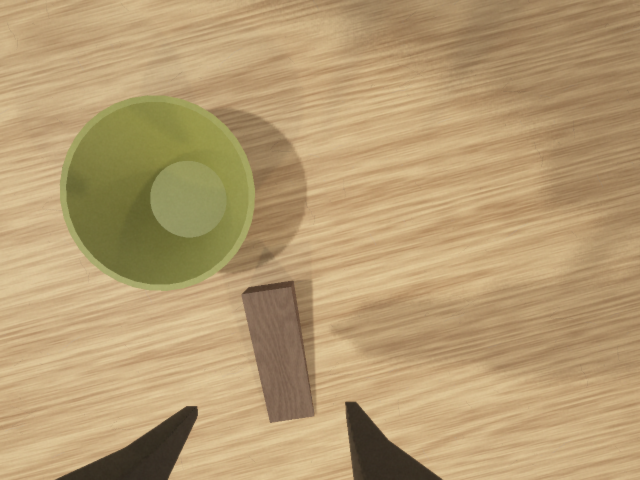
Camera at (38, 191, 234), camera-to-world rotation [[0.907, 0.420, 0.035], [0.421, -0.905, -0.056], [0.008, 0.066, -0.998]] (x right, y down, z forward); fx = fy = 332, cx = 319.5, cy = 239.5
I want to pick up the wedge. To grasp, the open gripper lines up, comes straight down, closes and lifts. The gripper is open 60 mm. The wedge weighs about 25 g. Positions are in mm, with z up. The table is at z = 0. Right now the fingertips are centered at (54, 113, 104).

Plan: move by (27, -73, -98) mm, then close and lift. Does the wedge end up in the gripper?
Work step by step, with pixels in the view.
Open fingertips: (240, 436) and (323, 433)
Their height above the table: 6 mm
Way in: clear.
Between the pads: nothing. They close 19 mm to the side of it.
Answer: No.
